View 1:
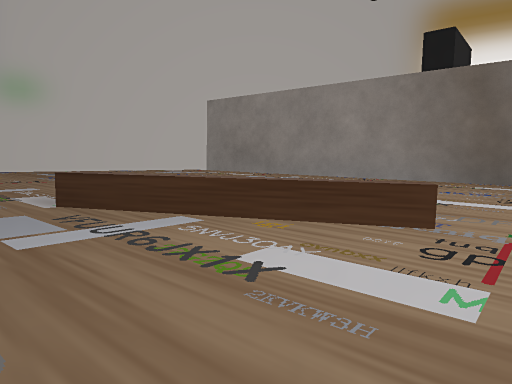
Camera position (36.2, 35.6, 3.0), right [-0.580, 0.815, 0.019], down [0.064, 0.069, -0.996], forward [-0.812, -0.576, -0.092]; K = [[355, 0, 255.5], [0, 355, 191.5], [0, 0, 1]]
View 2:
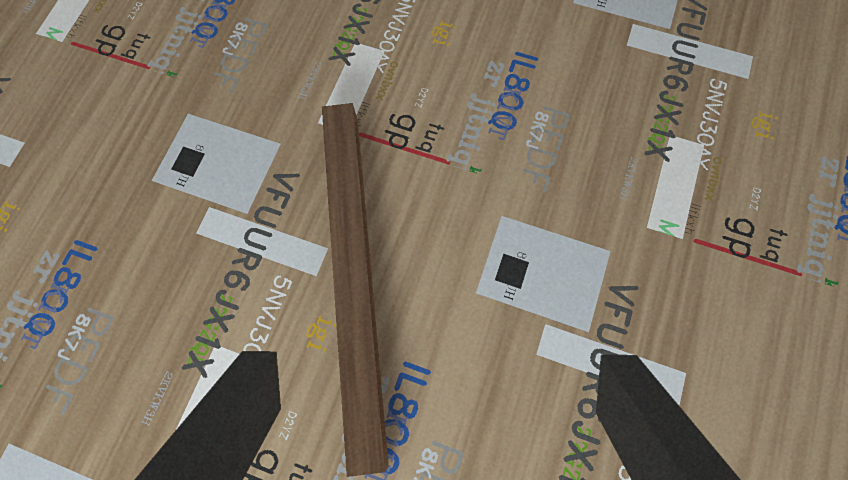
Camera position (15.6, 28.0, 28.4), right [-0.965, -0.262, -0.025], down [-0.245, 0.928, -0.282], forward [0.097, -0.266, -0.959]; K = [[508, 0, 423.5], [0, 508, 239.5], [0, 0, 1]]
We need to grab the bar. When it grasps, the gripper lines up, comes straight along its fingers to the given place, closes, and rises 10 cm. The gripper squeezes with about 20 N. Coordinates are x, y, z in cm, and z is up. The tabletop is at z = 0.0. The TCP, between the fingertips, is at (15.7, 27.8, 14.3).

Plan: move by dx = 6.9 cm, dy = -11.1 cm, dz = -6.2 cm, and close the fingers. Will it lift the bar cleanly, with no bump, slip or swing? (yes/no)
no

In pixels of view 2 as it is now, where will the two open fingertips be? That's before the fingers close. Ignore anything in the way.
(260, 95) and (444, 95)
